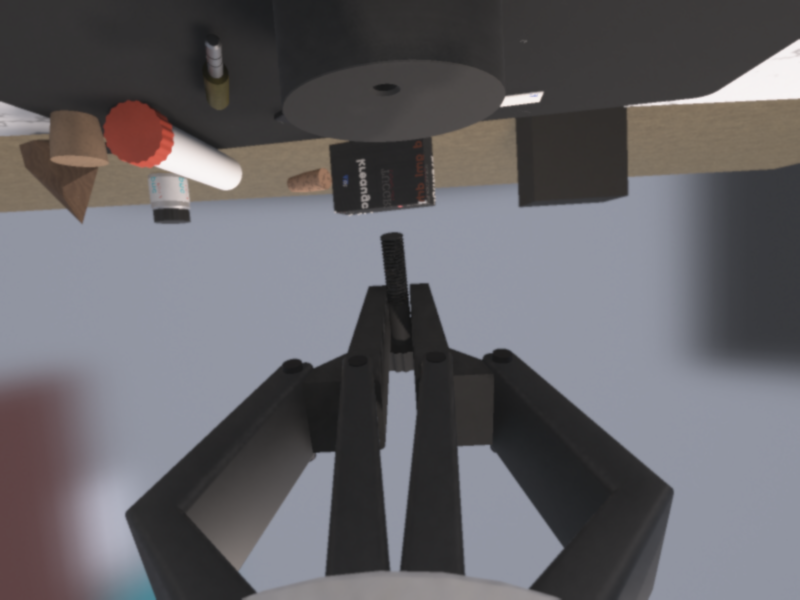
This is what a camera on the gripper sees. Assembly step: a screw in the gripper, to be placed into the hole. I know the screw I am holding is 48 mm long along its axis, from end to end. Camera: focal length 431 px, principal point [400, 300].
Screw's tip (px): [391, 235]
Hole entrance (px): [384, 90]
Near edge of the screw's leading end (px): [391, 238]
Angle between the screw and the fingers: 94°
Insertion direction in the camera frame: [-0.06, -0.99, -0.09]
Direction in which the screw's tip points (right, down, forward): [-0.09, -0.90, -0.42]
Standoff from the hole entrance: 52 mm
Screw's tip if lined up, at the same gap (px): [394, 237]
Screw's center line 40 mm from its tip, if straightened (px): [399, 353]
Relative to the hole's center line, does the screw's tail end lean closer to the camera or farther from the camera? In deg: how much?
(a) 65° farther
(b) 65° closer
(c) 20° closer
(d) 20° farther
d
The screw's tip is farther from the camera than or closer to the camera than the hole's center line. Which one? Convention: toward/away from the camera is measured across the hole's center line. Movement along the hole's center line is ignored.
Closer
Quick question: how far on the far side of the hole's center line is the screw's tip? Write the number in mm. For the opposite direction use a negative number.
-14
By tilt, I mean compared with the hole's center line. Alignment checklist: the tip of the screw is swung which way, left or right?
left
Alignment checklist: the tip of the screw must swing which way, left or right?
right
